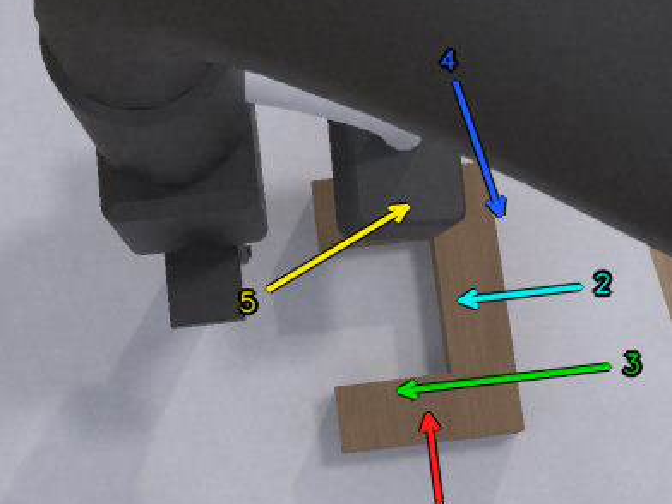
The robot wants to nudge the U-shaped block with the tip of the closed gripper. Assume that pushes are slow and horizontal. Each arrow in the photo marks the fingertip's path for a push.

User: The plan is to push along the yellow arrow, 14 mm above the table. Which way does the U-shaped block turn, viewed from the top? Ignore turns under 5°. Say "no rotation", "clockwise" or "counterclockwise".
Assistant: clockwise

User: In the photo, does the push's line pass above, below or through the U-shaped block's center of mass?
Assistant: Above it

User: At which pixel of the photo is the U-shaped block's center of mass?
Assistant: (430, 305)

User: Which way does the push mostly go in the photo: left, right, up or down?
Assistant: right

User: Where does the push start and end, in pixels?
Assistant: From (268, 289) to (406, 207)
